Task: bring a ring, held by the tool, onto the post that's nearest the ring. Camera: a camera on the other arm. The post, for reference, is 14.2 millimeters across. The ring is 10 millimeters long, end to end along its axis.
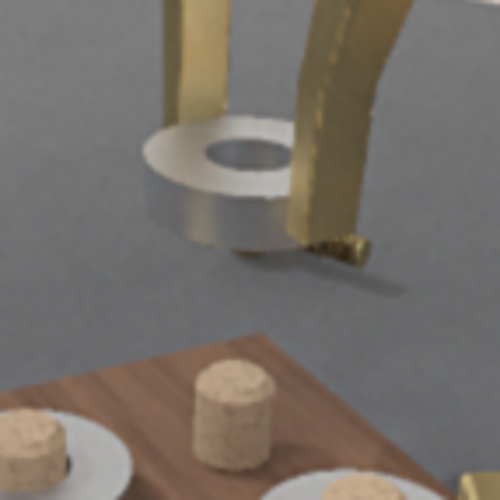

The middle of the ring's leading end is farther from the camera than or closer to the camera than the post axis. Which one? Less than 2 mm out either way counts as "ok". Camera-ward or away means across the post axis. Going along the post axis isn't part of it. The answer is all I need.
ok
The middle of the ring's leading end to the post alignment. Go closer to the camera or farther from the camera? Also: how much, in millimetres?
0 mm
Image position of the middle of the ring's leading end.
[248, 206]
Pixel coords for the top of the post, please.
[236, 374]
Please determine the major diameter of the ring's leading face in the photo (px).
211
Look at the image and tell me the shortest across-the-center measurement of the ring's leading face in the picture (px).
83
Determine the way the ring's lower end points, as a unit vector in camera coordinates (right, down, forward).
[-0.04, 0.90, 0.43]
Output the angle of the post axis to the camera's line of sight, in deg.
60
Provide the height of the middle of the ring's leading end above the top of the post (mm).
33
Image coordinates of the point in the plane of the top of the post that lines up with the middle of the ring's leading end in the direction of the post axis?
[237, 374]
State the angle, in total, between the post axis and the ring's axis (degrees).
0
